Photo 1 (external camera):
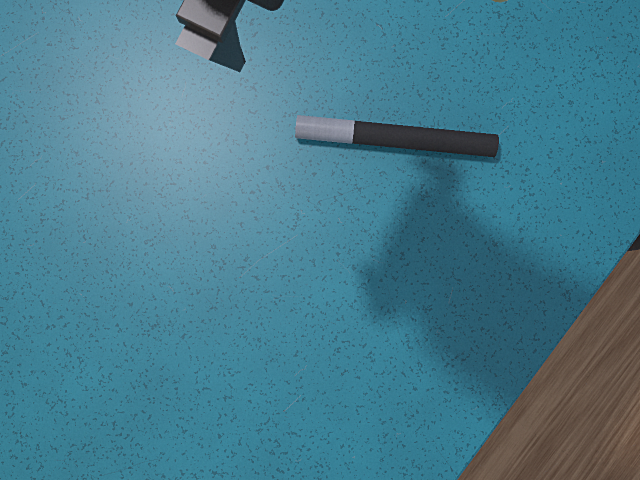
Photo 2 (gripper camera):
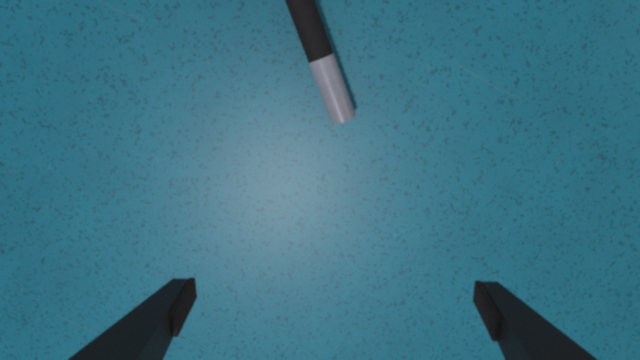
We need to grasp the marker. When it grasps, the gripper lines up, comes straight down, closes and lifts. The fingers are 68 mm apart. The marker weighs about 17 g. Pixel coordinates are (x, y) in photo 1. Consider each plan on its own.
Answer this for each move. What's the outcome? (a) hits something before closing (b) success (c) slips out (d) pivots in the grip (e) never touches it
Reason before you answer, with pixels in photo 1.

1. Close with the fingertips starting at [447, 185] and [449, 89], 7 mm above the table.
Way in: clear.
The fingers overlap it by 9 mm from their tips.
Width at the pads: 15 mm
Once gripped, the pads press on it head-on.
Weight: about 17 g
Center of mass: [395, 136], 38 mm horizontally from the middle of where it's gripped
The pads can hold that.
Answer: b

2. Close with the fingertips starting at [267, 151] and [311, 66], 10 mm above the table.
Way in: clear.
Between the pads: nothing. They close 4 mm to the side of it.
Answer: e

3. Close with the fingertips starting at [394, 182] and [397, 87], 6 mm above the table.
Way in: clear.
The fingers overlap it by 10 mm from their tips.
Width at the pads: 15 mm
Once gripped, the pads press on it head-on.
Weight: about 17 g
Center of mass: [395, 136], 1 mm horizontally from the middle of where it's gripped
The pads can hold that.
Answer: b
